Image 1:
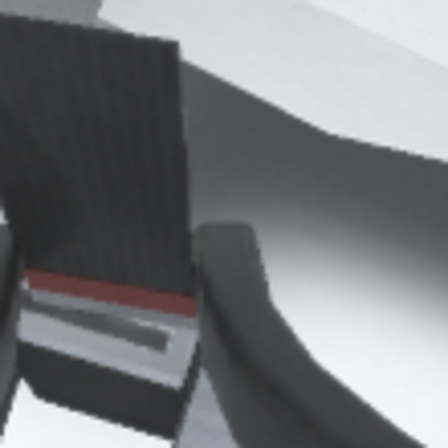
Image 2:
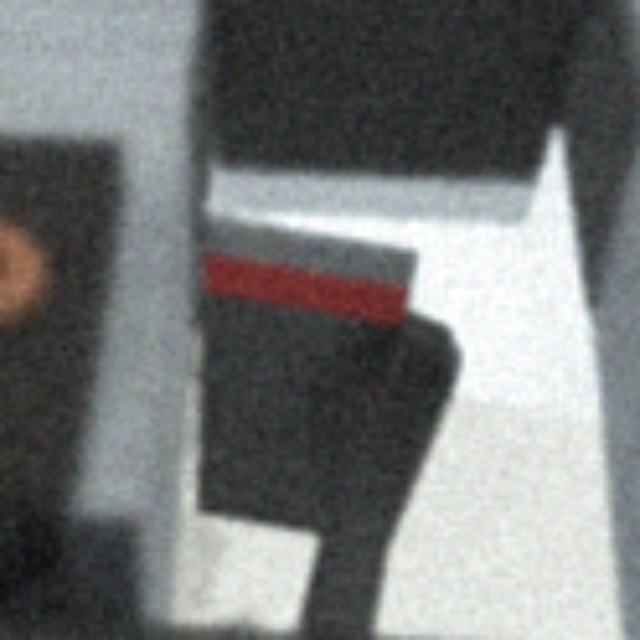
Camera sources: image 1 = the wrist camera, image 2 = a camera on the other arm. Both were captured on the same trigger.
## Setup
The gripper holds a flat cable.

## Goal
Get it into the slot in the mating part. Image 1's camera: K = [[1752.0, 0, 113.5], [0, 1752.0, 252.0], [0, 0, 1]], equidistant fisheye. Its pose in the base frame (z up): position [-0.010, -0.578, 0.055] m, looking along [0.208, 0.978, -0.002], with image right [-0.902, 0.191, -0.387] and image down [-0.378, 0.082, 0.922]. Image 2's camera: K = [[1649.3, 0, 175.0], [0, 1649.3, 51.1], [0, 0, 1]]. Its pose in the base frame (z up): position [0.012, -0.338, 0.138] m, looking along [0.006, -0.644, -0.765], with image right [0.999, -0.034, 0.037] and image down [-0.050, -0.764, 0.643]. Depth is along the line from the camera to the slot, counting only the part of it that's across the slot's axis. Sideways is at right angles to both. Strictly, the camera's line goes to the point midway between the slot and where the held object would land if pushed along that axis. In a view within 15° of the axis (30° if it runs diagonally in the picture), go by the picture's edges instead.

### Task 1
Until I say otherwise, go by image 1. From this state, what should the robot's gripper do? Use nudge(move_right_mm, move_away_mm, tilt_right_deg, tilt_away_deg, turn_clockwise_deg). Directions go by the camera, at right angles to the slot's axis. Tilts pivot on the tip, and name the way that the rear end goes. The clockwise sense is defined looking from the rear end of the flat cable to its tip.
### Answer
nudge(-2.7, 2.5, -2, 0, 7)
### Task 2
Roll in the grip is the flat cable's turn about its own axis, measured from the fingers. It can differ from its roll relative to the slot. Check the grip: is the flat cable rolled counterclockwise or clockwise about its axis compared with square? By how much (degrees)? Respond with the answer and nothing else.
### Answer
Clockwise, 12°
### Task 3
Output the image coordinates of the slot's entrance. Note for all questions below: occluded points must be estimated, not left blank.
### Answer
[87, 317]
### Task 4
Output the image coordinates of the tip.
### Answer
[115, 310]
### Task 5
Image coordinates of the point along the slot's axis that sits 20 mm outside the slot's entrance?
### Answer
[61, 255]
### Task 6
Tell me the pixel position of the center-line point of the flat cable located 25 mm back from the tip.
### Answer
[95, 219]
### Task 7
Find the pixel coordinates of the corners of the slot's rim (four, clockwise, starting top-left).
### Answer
[13, 283], [171, 331], [164, 351], [6, 302]
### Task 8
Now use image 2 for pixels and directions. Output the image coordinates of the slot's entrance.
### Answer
[372, 181]
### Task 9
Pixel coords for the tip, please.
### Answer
[312, 236]
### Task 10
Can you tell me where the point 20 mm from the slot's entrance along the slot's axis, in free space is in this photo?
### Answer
[353, 322]
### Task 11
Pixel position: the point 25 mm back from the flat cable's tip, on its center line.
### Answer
[291, 383]
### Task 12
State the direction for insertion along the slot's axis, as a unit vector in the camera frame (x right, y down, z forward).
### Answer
[-0.02, -0.59, -0.80]
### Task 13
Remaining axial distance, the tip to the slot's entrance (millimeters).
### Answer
7.2 mm
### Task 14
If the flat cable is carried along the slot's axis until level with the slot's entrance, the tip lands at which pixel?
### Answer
[316, 181]
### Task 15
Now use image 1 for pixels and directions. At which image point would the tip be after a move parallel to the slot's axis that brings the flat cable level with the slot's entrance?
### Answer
[123, 330]
